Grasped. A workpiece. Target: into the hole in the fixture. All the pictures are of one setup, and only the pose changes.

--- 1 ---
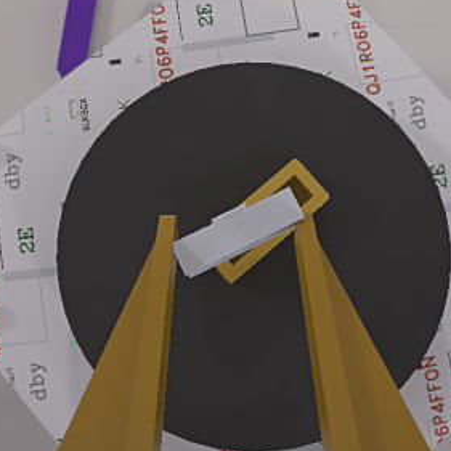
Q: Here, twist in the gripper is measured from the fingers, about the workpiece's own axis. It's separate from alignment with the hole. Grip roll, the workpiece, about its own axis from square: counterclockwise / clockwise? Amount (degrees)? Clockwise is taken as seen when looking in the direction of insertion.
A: Counterclockwise, 25°

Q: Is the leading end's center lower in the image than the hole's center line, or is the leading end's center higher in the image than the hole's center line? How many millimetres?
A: Lower, 8.0 mm
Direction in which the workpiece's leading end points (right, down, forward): [-0.08, 0.32, 0.94]

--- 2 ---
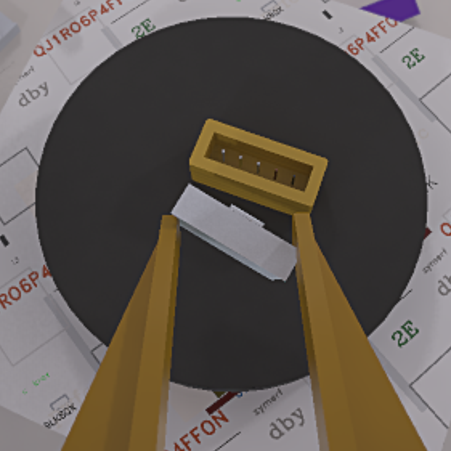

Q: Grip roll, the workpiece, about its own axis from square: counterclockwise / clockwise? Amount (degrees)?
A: Clockwise, 32°

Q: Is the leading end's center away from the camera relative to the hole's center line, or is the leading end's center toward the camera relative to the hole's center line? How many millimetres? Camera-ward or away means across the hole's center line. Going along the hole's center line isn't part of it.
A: Toward, 27.3 mm
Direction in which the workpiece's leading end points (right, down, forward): [-0.11, 0.28, 0.95]

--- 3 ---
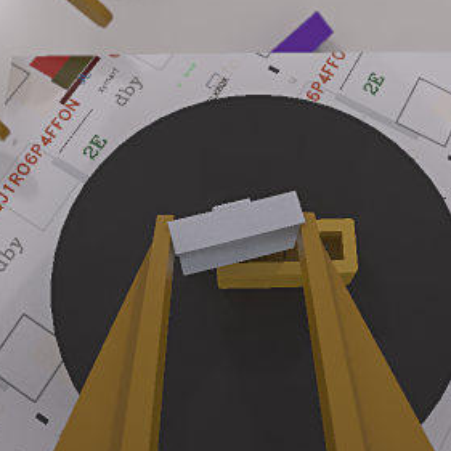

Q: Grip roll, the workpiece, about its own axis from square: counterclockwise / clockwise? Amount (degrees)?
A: Counterclockwise, 14°

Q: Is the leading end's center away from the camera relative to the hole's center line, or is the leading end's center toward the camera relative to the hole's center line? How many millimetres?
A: Toward, 2.5 mm
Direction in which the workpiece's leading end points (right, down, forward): [-0.05, 0.48, 0.88]

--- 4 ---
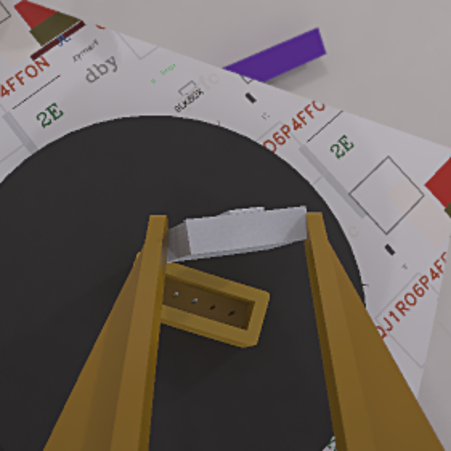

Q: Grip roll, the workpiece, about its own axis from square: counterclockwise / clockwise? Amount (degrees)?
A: Counterclockwise, 9°

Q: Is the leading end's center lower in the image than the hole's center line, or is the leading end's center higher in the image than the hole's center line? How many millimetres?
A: Higher, 16.6 mm
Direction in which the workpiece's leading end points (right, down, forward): [-0.41, 0.32, 0.85]
